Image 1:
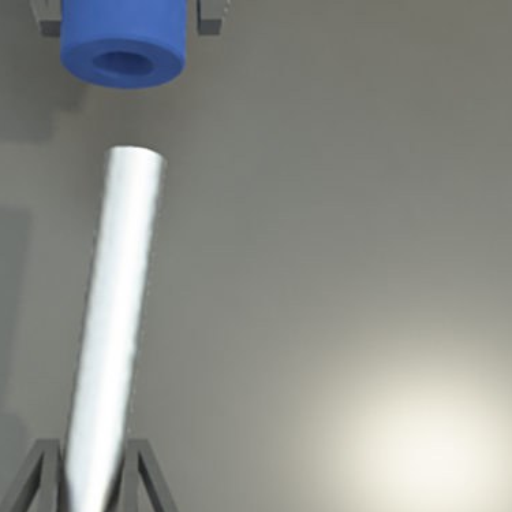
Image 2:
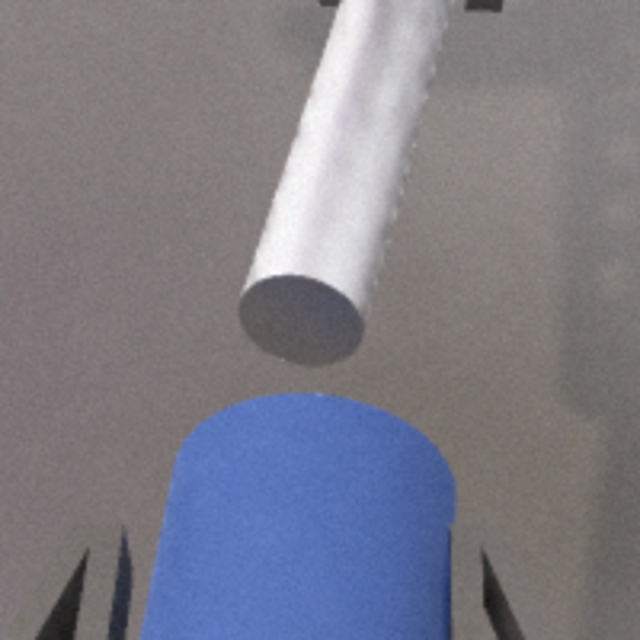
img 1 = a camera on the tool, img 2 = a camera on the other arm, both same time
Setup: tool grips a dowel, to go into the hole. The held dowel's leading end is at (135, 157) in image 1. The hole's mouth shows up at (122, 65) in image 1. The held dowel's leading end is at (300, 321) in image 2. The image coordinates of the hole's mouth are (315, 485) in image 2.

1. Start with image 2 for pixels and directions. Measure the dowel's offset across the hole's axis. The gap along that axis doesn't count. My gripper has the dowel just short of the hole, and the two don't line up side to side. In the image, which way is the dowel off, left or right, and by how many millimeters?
Left, 2.0 mm
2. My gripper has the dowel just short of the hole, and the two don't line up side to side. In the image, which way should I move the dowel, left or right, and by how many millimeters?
Right, 2.0 mm
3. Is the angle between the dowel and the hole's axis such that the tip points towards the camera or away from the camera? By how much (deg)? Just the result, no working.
away, 1 degree
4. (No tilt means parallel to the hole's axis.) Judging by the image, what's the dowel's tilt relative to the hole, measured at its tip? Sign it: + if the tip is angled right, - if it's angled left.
-6°
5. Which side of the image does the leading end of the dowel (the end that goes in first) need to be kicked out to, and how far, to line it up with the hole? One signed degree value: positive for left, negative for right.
-6°
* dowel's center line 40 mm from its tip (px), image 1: (88, 495)
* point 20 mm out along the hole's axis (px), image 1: (118, 231)
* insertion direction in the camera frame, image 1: [0.03, -1.00, 0.04]
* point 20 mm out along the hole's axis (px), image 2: (346, 234)
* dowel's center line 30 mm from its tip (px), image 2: (393, 13)
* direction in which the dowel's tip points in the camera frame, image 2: [-0.17, 0.72, -0.67]
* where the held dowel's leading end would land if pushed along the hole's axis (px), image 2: (279, 472)
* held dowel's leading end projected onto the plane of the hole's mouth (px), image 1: (138, 62)
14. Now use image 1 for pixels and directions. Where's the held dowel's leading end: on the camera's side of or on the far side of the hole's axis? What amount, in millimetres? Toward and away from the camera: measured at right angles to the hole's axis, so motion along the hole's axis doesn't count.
camera's side, 1.0 mm
